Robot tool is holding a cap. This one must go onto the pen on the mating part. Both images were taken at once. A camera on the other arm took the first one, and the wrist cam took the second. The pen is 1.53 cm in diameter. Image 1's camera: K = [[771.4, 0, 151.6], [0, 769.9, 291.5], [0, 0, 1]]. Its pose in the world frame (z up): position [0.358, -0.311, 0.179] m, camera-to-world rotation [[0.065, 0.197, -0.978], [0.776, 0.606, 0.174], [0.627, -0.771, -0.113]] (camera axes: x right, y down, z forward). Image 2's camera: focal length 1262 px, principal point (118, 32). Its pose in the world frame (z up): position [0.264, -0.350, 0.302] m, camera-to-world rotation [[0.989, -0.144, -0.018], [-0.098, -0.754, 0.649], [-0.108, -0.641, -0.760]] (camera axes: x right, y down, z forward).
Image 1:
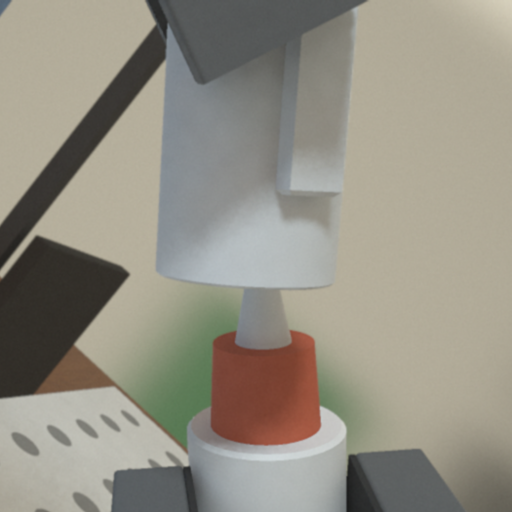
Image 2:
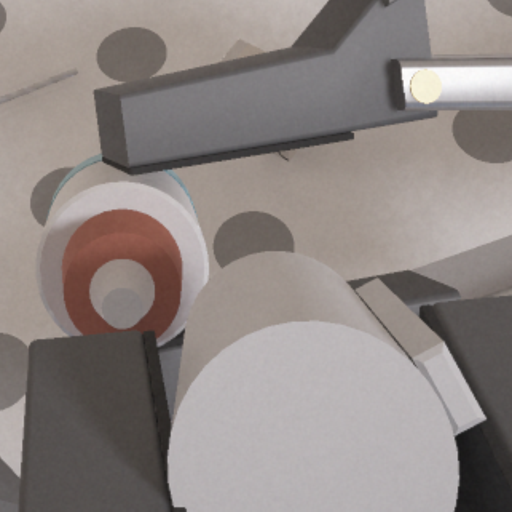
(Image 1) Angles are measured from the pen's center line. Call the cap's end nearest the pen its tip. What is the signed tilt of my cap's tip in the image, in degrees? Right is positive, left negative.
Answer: -5°
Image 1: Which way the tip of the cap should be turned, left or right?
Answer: It should be turned to the right.
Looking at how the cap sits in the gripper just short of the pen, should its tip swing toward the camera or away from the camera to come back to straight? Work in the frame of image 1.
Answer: Its tip should swing 4° away from the camera.
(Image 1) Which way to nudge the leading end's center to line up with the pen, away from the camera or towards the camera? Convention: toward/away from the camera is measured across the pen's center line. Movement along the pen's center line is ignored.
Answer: away
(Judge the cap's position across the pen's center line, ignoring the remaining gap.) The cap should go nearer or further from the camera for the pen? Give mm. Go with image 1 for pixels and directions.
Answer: Further, 16.6 mm.
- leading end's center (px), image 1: (244, 277)
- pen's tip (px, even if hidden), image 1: (261, 284)
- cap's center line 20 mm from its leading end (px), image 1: (256, 94)
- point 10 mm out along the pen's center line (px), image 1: (260, 210)
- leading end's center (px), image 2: (277, 345)
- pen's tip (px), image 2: (122, 308)
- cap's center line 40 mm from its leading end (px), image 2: (304, 439)
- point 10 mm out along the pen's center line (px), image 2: (122, 332)
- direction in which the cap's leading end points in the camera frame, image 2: [0.08, 0.07, 0.99]
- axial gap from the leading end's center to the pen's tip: 0.45 cm
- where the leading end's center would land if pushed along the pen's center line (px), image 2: (272, 334)
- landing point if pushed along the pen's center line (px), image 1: (245, 315)
